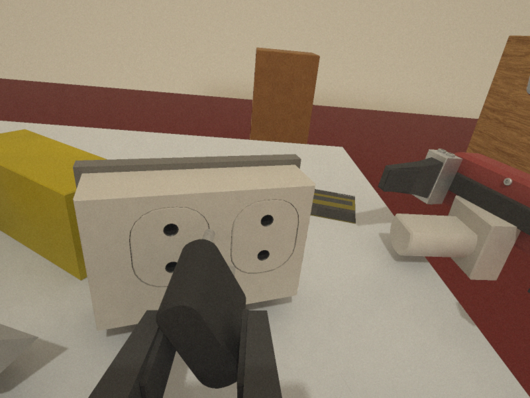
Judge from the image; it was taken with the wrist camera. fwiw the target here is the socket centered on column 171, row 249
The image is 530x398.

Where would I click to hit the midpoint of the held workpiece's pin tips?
(220, 251)

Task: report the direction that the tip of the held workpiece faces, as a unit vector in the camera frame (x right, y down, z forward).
[-0.01, -0.39, 0.92]

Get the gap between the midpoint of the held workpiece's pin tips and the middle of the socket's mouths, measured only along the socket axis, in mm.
7.9

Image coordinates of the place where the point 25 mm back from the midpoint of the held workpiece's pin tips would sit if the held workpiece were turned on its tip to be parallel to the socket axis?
(235, 292)

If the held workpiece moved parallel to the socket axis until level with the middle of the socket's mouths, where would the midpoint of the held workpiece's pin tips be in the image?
(216, 240)

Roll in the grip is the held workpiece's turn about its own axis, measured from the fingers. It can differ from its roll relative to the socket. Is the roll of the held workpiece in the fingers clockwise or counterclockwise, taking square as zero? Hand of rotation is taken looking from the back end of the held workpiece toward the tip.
counterclockwise

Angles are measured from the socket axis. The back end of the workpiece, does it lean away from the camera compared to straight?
No

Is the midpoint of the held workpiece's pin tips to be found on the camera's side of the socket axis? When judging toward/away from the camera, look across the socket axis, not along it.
no

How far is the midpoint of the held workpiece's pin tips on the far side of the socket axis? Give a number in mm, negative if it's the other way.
2.0

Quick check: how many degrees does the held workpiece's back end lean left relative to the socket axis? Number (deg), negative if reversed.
17

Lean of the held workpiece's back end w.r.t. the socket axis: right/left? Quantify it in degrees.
17 degrees left

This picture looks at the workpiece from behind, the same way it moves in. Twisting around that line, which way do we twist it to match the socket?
Clockwise.

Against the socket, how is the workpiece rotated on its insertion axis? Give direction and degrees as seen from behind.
Anticlockwise 29°

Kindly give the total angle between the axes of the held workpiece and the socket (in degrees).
19
